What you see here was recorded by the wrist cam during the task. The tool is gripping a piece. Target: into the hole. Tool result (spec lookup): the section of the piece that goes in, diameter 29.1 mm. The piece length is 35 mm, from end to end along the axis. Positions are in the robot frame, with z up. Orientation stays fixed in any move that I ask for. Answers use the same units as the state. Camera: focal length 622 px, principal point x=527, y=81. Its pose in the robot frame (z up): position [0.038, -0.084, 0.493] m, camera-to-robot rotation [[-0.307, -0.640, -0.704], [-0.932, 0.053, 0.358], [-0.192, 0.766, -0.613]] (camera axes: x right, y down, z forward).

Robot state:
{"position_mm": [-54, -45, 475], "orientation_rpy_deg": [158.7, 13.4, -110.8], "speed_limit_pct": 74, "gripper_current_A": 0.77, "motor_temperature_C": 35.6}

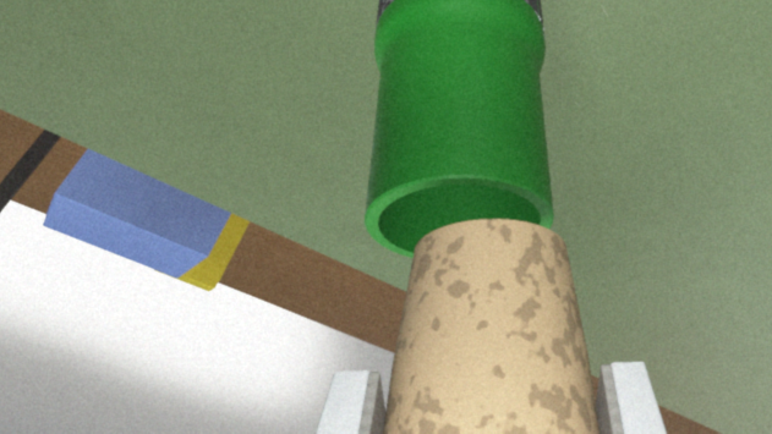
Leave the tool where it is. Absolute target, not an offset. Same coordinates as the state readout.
[-54, -45, 475]

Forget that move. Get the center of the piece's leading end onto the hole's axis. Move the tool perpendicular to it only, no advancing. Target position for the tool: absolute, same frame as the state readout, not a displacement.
[-59, -37, 477]
